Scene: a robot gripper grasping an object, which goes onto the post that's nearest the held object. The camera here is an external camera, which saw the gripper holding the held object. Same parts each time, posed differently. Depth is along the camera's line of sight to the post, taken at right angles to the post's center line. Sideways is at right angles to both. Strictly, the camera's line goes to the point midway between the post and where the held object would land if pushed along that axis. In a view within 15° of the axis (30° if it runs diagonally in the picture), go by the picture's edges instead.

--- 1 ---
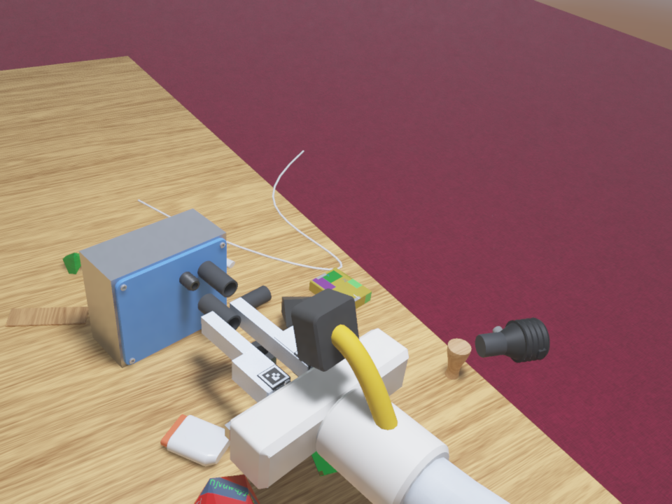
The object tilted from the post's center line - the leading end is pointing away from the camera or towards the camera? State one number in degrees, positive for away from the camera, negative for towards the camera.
0

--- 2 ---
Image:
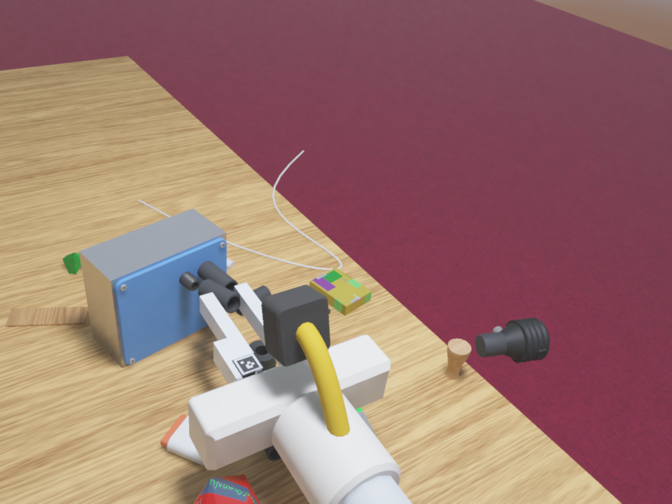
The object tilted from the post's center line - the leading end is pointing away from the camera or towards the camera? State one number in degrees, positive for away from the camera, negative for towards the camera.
5
